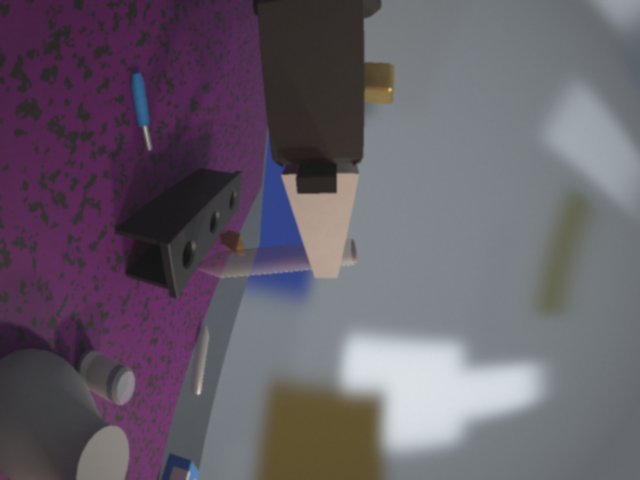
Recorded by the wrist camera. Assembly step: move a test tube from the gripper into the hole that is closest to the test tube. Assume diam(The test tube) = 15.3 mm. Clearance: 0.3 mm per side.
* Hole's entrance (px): [189, 254]
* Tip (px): [198, 266]
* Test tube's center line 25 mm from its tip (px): [237, 263]
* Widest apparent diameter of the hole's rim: 26 px
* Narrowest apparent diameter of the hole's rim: 10 px
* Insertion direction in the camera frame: [-0.98, -0.19, -0.08]
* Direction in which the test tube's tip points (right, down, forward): [-0.99, 0.10, -0.07]
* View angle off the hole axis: 67°
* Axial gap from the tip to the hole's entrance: 7.5 mm
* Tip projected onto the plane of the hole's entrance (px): [187, 263]
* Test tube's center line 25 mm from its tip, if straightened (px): [237, 275]
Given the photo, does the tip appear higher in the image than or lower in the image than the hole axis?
Lower
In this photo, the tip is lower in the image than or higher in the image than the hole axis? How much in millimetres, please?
6.0 mm lower
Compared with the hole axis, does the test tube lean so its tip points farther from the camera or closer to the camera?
Farther
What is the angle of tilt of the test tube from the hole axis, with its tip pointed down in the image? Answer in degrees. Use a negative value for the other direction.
16
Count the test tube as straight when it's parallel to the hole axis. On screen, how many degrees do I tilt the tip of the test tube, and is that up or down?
16°, up
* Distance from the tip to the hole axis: 6.2 mm
